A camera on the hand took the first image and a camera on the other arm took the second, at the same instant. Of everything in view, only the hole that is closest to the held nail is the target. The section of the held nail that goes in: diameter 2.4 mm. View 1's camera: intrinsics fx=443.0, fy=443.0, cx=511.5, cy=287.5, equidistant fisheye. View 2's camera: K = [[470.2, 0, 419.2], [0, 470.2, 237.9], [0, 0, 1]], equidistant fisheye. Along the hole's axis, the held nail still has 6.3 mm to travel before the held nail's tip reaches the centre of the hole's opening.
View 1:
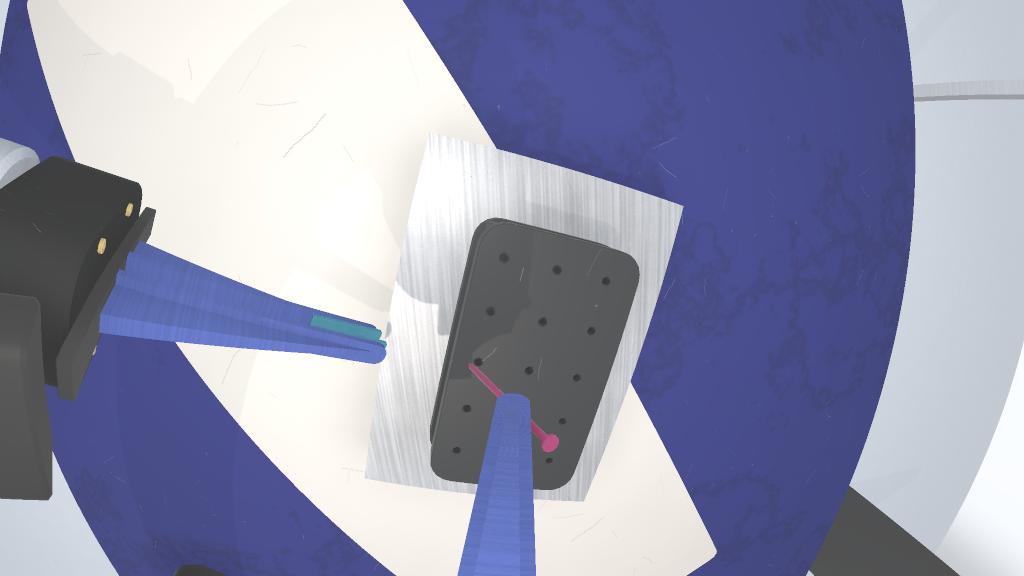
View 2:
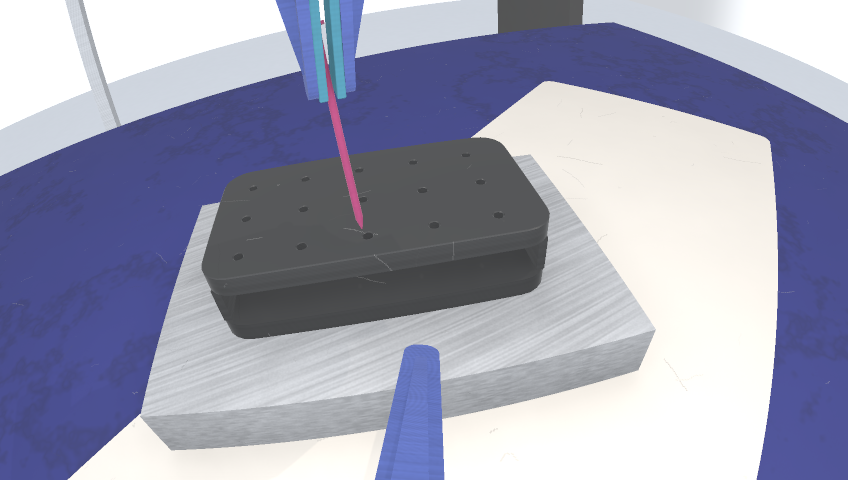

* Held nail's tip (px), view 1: [468, 363]
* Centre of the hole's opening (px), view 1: [478, 362]
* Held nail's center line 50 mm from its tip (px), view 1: [529, 423]
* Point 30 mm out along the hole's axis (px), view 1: [487, 396]
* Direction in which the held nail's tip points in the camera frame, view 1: [-0.44, -0.21, 0.88]
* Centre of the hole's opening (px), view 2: [367, 235]
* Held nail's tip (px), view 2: [362, 228]
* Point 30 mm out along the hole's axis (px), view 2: [353, 152]
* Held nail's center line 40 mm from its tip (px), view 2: [331, 99]
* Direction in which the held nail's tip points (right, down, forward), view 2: [0.18, 0.90, 0.39]
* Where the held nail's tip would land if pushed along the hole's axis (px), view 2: [364, 245]
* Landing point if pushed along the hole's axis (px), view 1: [467, 357]

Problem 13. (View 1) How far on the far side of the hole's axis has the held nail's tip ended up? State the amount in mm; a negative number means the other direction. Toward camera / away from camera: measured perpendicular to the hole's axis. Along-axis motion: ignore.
-3.2

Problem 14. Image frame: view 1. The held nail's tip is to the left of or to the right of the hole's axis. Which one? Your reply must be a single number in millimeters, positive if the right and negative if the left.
-3.9

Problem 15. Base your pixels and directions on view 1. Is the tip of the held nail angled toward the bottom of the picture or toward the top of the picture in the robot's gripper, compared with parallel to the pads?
Down

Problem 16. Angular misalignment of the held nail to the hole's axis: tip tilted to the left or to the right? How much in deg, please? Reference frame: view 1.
Left, 16°

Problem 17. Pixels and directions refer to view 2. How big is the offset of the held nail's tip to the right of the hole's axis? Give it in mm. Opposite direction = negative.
-1.4

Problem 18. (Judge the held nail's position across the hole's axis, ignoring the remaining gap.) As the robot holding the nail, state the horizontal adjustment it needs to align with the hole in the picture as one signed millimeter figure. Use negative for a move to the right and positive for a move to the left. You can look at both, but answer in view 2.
-1.4 mm
